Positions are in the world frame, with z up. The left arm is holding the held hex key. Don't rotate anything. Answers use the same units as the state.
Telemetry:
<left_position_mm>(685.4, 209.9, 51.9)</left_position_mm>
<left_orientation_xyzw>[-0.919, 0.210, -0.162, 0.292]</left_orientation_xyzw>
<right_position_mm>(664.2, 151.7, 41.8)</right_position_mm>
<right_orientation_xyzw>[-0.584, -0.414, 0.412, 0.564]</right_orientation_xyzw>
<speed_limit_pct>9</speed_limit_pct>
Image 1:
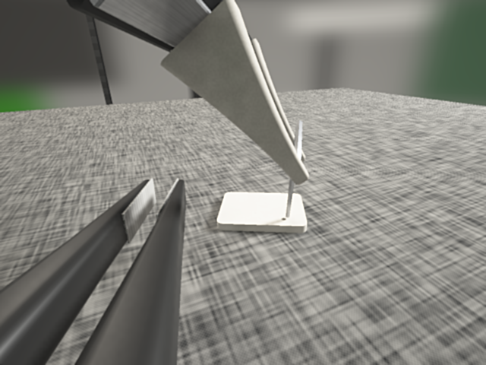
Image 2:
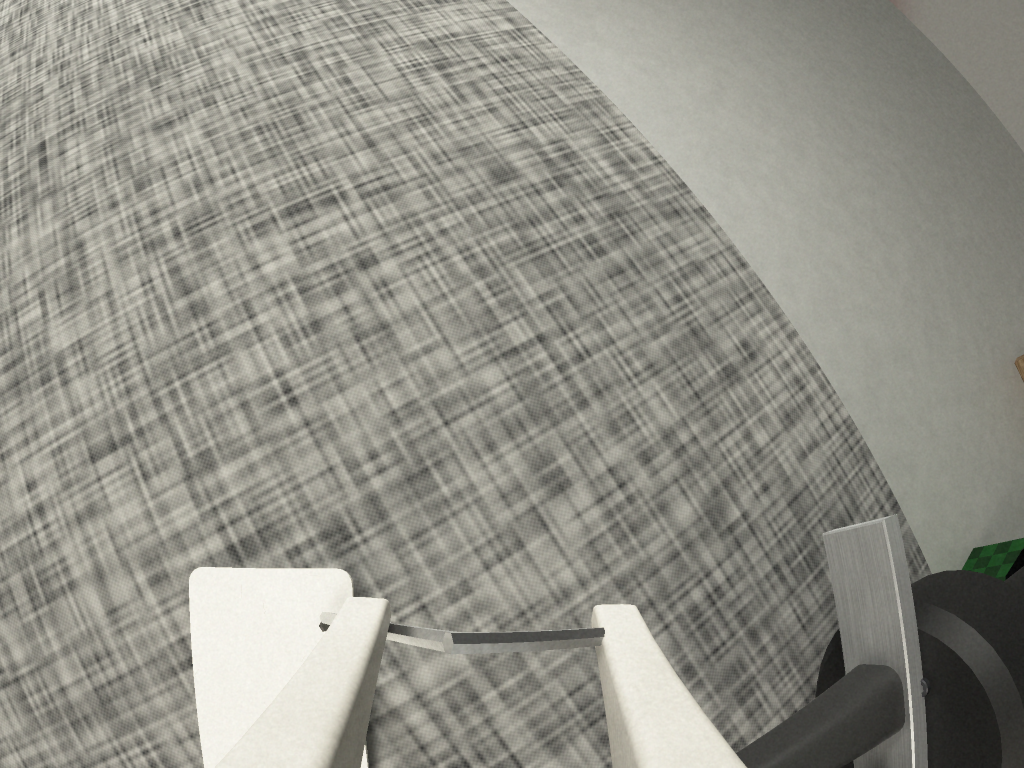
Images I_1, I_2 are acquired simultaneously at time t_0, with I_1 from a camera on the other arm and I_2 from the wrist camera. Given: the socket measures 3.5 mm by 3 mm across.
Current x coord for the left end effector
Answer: 685.4 mm
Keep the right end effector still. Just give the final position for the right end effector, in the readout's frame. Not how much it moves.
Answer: (664.2, 151.7, 41.8)
